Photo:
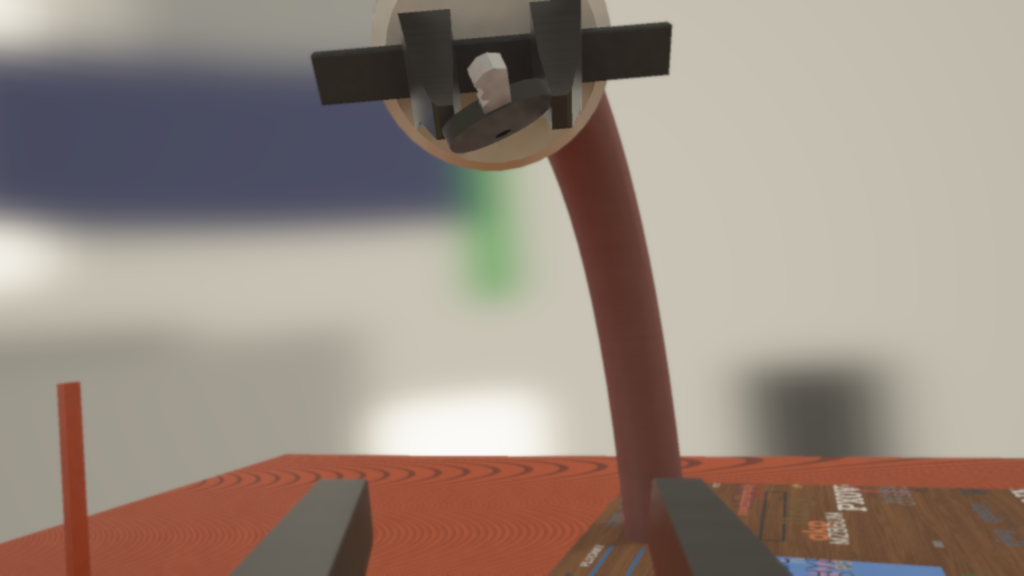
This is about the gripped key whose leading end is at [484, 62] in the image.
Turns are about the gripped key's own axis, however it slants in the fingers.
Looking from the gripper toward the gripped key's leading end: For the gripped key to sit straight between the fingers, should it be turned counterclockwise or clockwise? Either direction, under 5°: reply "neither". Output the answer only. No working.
counterclockwise
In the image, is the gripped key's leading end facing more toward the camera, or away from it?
toward
